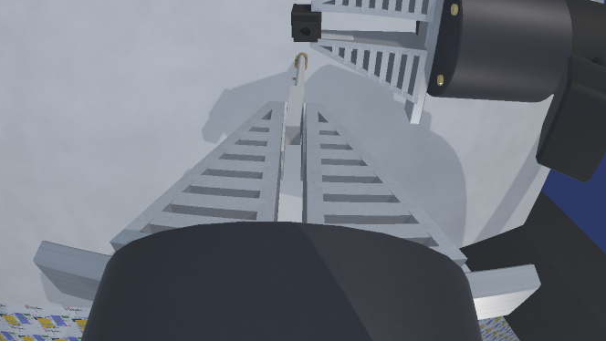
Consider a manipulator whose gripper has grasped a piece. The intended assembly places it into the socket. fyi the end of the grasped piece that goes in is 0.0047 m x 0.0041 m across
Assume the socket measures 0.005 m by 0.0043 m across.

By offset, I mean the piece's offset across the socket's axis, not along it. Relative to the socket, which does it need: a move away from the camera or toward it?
toward
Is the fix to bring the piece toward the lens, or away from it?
Toward the lens, 3 mm.
